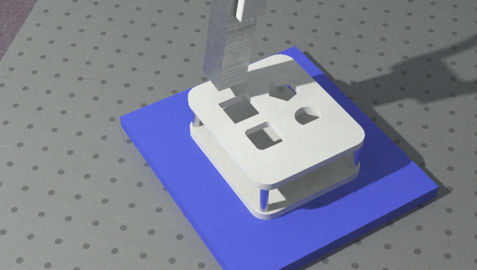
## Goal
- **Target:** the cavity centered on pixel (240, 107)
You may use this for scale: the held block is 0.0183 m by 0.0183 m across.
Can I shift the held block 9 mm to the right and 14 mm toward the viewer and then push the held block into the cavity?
No. Tilt the held block's rear end 7° to the left and 4° away from the viewer, pivoting on its tip. Then make that move, and slide it straight in.
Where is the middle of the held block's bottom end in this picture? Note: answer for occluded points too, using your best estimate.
(224, 76)
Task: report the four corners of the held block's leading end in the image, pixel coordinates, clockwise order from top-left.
(202, 70), (229, 61), (245, 82), (218, 91)
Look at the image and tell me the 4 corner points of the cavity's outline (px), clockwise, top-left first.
(217, 103), (246, 92), (263, 111), (235, 124)
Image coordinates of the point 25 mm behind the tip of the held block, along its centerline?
(228, 45)
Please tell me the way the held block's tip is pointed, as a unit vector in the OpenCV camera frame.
[-0.12, 0.64, 0.76]
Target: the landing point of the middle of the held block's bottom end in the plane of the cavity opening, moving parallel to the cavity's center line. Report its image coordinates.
(224, 91)
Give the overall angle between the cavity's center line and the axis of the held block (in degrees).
8
